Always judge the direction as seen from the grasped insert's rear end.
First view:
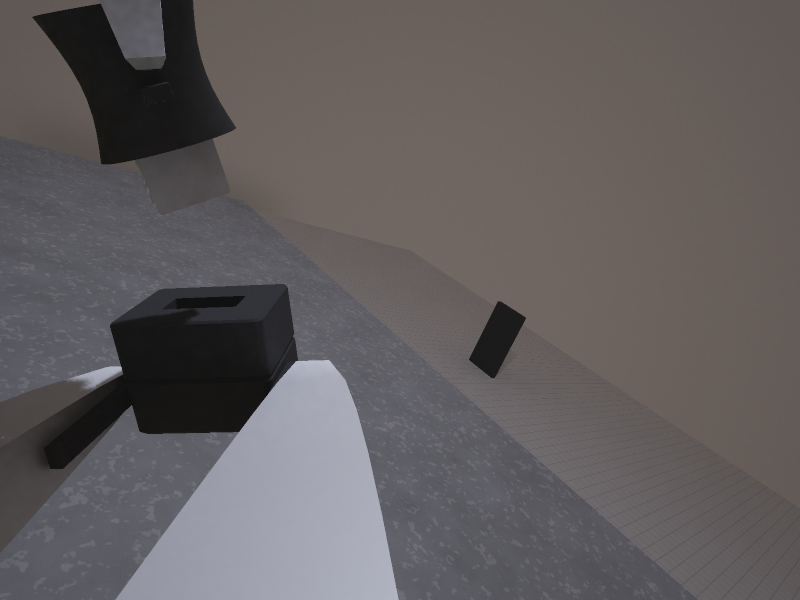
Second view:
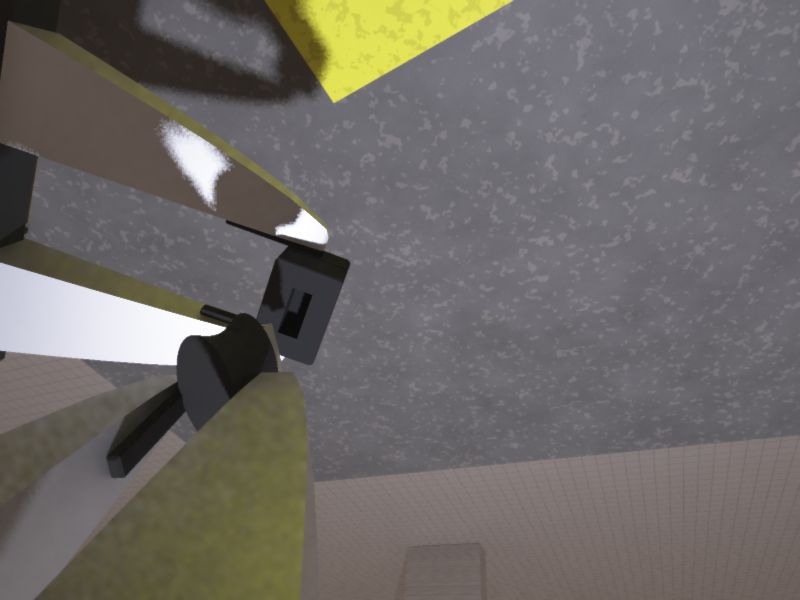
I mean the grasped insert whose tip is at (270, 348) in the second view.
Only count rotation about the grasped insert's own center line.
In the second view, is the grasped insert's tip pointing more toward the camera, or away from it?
Away
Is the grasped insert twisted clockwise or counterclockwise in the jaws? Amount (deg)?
9° counterclockwise
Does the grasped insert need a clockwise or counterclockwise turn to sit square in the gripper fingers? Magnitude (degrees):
9° clockwise
